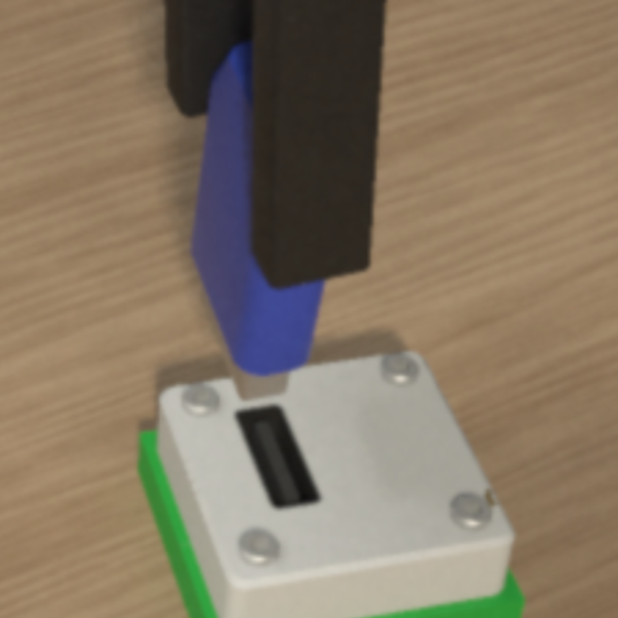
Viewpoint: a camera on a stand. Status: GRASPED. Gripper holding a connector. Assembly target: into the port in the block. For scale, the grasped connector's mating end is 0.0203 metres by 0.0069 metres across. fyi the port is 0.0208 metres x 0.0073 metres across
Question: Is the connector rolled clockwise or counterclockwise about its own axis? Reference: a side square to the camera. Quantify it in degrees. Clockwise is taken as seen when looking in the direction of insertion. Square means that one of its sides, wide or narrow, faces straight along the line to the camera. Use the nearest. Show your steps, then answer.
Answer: Across its tip, its midline runs from [218, 345] to [265, 337]
Square to the camera, that would run from [217, 337] to [266, 345]
So it's rolled about 25° counterclockwise
Final answer: 25° counterclockwise

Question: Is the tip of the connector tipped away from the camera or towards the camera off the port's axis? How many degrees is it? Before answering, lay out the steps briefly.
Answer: If it were straight, the connector would be seen about 48° from end-on
It's seen about 39° from end-on
Its rear end leans 48 - 39 = 9° towards the camera, so its tip points away from the camera
Final answer: 9° away

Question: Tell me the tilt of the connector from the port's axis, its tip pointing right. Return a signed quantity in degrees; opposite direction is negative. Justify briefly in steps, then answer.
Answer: Tip at [242, 341]
10 mm back along its center line: [249, 295]
If it were straight, that would be at [246, 287]
The difference has a component of 3.8 px right
At about 7.41 px/mm, that's 3.8 / 7.41 = 0.5 mm
Its rear end leans asin(0.5 / 10) = 3° that way, so its tip points left
Final answer: -3

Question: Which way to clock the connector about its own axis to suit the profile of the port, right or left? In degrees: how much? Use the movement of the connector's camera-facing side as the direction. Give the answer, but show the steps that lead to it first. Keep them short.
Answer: Across its tip, its midline runs from [218, 345] to [265, 337]
Matched to the port, that would run from [218, 345] to [265, 338]
So it's rolled about 2° right
Final answer: 2° left

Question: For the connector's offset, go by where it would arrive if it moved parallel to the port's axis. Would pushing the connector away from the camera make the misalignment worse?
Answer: No

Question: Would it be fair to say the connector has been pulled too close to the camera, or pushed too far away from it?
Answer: pulled

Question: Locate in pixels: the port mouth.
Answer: [276, 455]

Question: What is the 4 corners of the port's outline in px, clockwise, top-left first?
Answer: [233, 411], [279, 404], [322, 501], [273, 509]

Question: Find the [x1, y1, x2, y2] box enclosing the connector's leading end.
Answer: [197, 282, 288, 403]

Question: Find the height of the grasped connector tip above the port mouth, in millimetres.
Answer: 26.4

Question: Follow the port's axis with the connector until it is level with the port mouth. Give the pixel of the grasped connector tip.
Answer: [230, 473]
